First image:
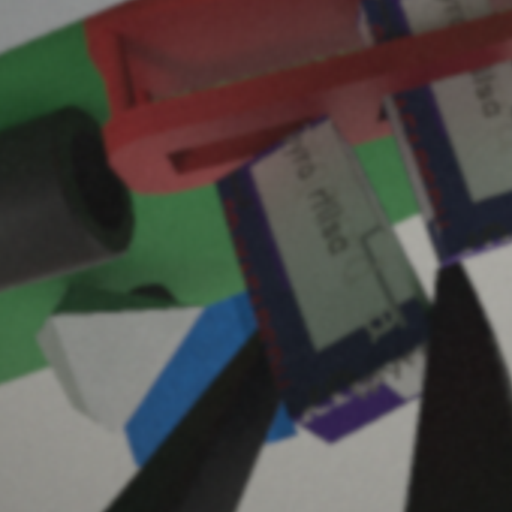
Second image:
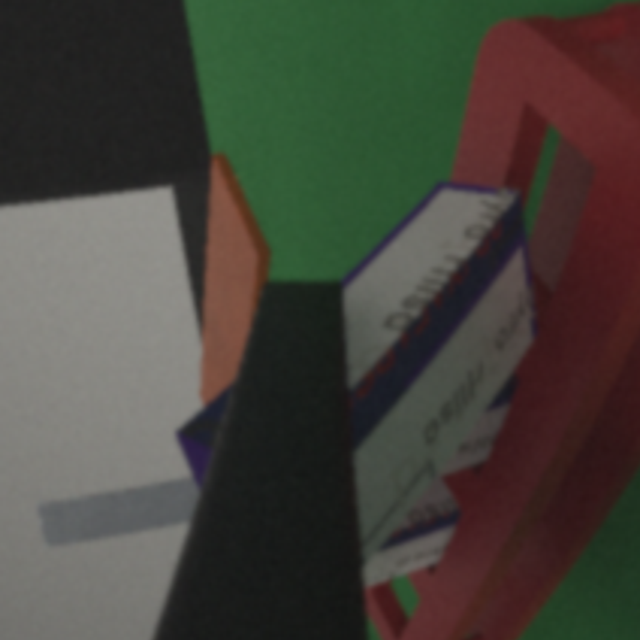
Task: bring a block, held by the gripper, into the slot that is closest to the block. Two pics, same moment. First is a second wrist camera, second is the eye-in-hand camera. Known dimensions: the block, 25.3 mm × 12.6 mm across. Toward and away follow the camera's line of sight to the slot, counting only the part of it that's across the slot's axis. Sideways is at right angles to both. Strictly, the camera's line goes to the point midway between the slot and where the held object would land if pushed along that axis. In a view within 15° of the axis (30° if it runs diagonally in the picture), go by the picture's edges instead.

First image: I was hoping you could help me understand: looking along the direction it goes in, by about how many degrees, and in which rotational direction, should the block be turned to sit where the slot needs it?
20° clockwise
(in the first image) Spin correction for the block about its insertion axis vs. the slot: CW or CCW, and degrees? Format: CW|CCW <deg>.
CW 20
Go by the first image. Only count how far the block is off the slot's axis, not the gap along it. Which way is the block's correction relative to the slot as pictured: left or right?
Left
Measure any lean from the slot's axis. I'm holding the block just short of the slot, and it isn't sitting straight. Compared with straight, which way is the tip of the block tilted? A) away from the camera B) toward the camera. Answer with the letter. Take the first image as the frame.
A
